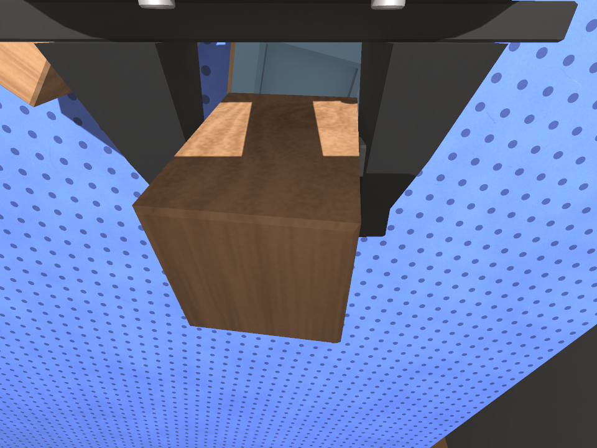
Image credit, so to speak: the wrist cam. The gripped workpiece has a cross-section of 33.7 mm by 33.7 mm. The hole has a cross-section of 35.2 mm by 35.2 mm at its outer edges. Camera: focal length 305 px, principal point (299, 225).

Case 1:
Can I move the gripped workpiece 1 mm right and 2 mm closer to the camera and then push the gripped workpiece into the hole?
No. Swing the gripped workpiece's back end 4° right and 6° closer to the camera, pivoting on its leading end. Twist it 13° clockwise, as seen from its back end. Then make that move, and guide it straight in.

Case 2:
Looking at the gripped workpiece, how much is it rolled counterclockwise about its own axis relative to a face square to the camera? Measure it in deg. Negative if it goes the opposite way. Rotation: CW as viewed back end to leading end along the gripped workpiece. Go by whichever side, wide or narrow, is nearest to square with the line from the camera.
+16

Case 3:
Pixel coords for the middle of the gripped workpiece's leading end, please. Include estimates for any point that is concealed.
(293, 151)

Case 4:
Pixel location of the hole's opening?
(302, 106)

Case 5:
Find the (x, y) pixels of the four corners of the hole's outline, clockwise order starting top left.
(265, 44), (359, 69), (331, 156), (252, 137)

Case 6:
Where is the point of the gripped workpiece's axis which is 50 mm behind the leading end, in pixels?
(253, 289)

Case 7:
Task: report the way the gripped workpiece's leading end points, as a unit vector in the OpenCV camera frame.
[0.13, -0.67, 0.73]

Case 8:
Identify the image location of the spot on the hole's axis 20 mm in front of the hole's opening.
(300, 122)

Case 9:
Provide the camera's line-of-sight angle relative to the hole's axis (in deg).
16°

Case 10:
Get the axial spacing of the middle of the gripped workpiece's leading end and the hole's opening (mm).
40 mm

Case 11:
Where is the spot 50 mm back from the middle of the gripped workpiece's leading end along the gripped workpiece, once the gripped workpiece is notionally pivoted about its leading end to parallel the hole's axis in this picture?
(276, 272)

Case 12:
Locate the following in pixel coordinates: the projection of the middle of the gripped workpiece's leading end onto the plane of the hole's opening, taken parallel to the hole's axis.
(299, 111)
